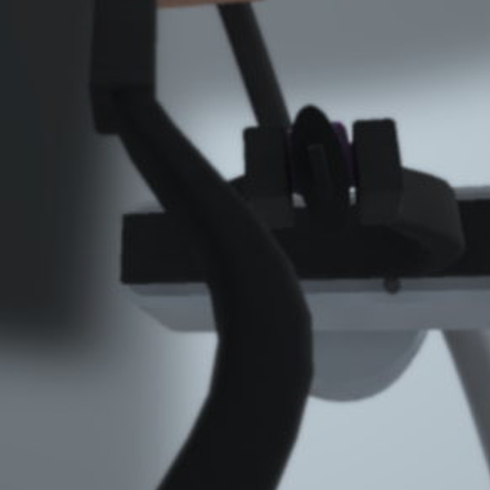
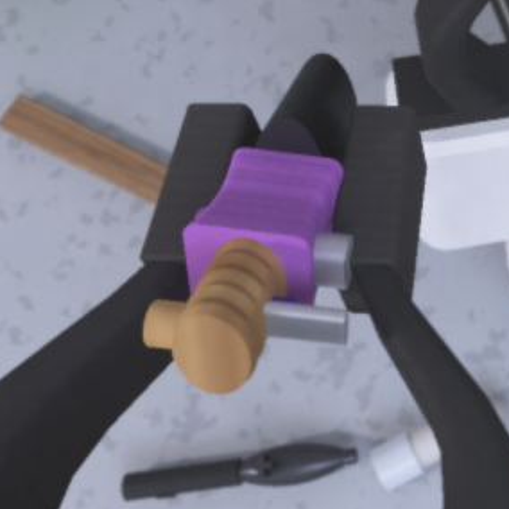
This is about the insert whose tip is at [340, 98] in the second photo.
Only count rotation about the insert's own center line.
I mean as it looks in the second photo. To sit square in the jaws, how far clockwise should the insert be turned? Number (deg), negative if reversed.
-7.2

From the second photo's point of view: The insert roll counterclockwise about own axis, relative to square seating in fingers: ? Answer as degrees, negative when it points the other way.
-7.2

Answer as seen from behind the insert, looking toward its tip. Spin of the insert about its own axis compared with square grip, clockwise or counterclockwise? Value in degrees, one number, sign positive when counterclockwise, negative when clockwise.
-7.2

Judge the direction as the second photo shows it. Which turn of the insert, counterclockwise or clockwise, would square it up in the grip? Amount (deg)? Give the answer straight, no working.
7.2° counterclockwise

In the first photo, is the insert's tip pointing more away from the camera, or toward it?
Toward

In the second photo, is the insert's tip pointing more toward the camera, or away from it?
Away
